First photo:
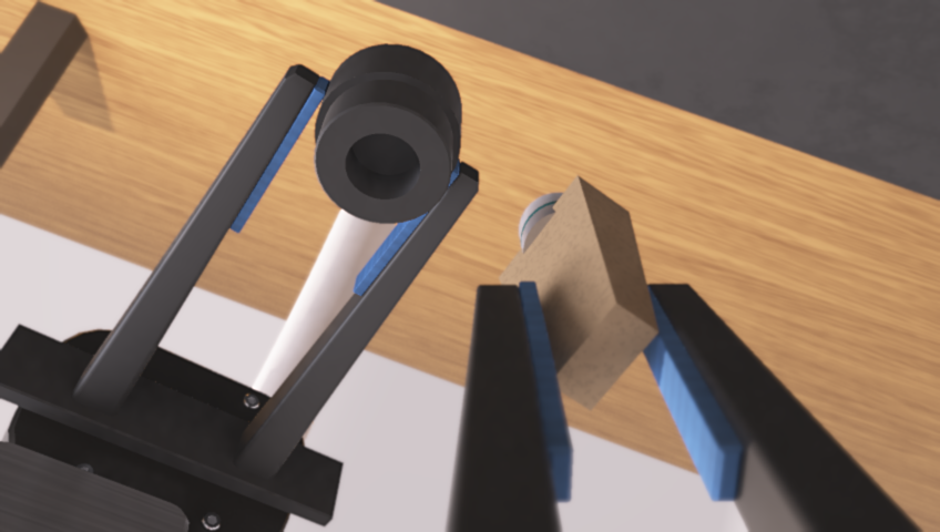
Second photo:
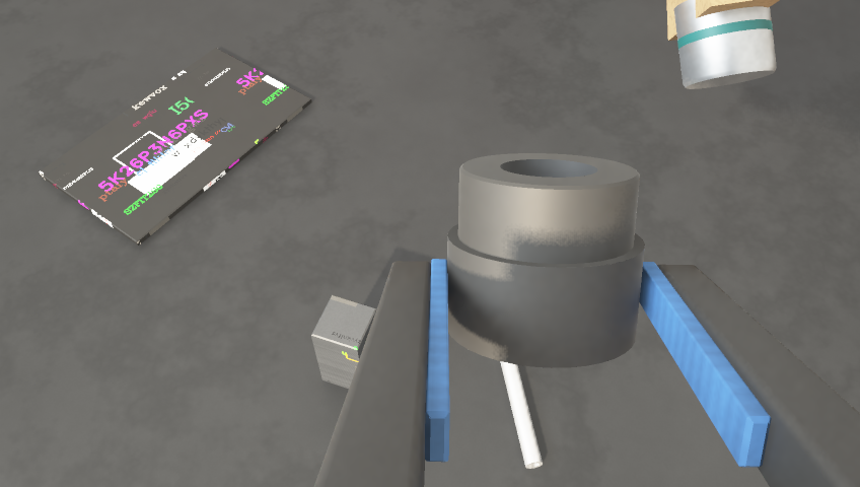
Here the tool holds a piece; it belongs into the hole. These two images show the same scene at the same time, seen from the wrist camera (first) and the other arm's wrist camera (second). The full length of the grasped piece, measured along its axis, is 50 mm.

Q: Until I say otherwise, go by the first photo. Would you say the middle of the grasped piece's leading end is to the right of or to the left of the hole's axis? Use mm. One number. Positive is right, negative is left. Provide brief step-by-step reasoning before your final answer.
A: Tip at [557, 228], hole at [382, 167]
Gap along the axis ≈ 11.4 mm
Pushed straight in, it lands at [552, 194]
Its miss has a component of 169.8 px right
Scale that way ≈ 5.49 px/mm
Offset = 169.8 / 5.49 = 30.9 mm
Answer: +30.9

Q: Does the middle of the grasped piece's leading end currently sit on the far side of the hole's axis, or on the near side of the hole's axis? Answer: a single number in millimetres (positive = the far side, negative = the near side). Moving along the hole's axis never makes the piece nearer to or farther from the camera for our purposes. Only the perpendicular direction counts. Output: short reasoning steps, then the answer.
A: The first photo: tip at [557, 228], hole at [382, 167]
The second photo: tip at [729, 80], hole at [548, 167]
Let g be the gap along the axis, d the offset away from the first photo's camera, and s the offset to the right in the first photo
s ≈ 30.9 mm
In the first photo it looks 4.2 mm out along the axis: 0.5 g + 0.85 d - 0.18 s = 4.2
In the second photo it looks 14.3 mm out along the axis: 0.98 g - 0.14 d + 0.12 s = 14.3
Solving: g = 11.5 mm, d = 4.7 mm
Answer: +4.7

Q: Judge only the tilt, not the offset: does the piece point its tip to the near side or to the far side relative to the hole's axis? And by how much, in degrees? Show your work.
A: Tip at [557, 228]
30 mm back along its center line: [580, 293]
If it were straight, that would be at [573, 345]
The difference has a component of 46.6 px to the near side
At about 5.53 px/mm, that's 46.6 / 5.53 = 8.4 mm
Its back end leans asin(8.4 / 30) = 16° that way, so its tip points to the far side
Answer: Far side, 16 deg
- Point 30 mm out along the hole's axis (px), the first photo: [363, 265]
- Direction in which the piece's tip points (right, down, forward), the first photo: [0.00, -0.34, 0.94]
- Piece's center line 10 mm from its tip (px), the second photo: [721, 14]
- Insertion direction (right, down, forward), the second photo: [-0.01, 0.96, 0.29]
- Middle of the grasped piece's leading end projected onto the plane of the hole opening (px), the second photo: [719, 154]
